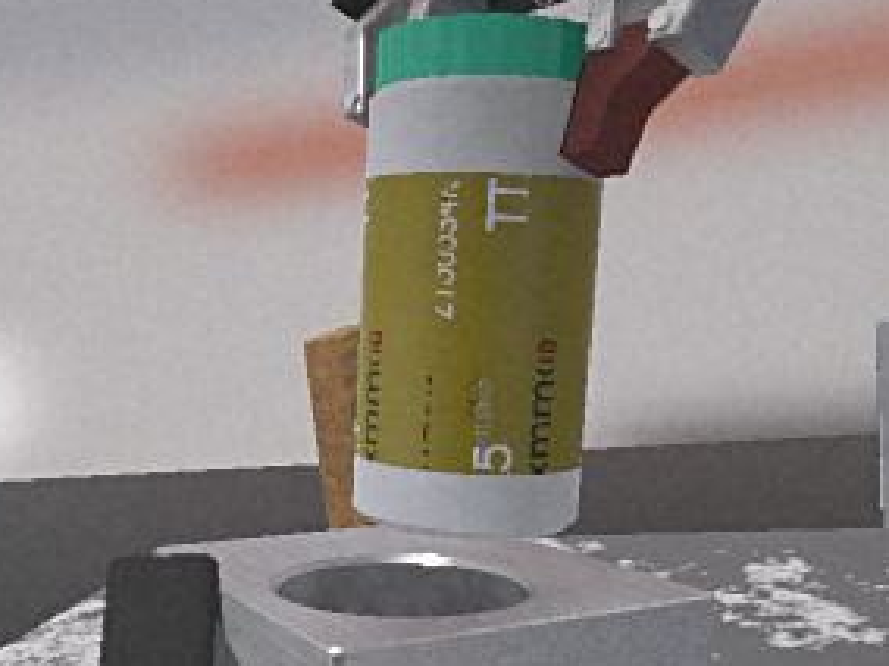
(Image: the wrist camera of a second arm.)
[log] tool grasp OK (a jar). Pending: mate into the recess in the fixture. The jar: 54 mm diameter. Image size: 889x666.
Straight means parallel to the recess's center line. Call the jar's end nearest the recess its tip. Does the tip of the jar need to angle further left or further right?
Further right

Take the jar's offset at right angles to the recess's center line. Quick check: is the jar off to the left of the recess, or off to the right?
It's off to the right.

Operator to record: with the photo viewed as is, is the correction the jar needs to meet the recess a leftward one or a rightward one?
Leftward

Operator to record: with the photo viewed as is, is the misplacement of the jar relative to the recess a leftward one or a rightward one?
Rightward

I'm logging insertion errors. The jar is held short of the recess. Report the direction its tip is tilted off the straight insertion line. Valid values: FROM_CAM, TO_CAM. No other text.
FROM_CAM

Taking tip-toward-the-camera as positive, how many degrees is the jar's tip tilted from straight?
-2 degrees
